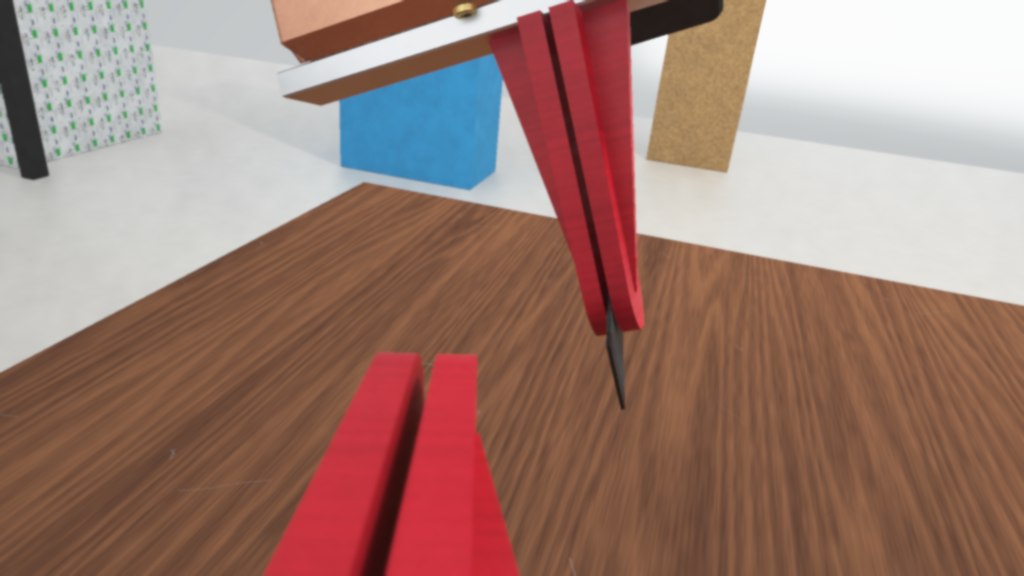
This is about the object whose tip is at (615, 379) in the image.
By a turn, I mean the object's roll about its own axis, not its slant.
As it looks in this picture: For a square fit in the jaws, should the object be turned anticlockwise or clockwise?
anticlockwise
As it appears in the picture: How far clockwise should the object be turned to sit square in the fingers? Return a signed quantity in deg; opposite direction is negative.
-5
